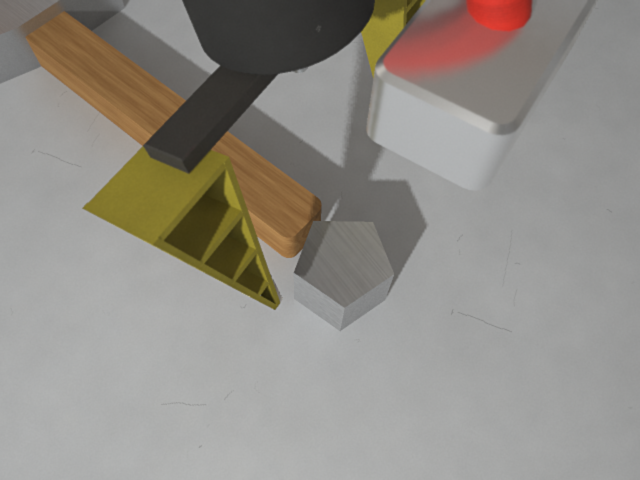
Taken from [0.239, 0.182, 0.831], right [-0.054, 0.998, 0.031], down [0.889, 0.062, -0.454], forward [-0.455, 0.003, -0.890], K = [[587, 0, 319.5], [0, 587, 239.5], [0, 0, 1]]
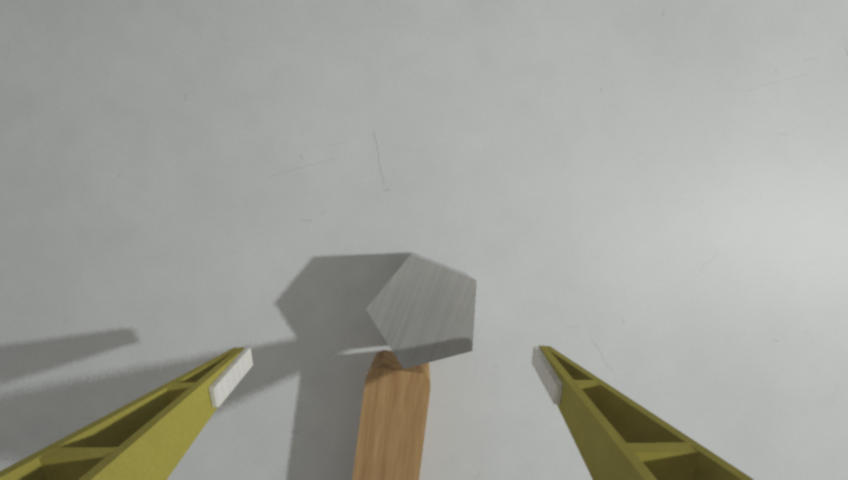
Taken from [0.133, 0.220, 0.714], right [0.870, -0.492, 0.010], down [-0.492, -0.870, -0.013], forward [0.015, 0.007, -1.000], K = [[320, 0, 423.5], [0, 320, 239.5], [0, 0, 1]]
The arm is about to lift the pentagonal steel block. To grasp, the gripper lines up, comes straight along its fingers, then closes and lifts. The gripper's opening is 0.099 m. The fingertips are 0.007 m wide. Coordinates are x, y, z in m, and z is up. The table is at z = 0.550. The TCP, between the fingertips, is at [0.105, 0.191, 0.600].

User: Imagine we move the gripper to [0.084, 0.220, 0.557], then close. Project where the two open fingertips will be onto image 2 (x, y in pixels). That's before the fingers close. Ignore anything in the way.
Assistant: [229, 294] and [433, 293]

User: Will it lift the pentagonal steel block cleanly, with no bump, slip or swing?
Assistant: No.

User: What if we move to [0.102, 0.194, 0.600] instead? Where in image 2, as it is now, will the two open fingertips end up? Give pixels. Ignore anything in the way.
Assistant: [240, 352] and [520, 350]

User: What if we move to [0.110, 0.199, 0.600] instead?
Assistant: [253, 327] and [532, 326]
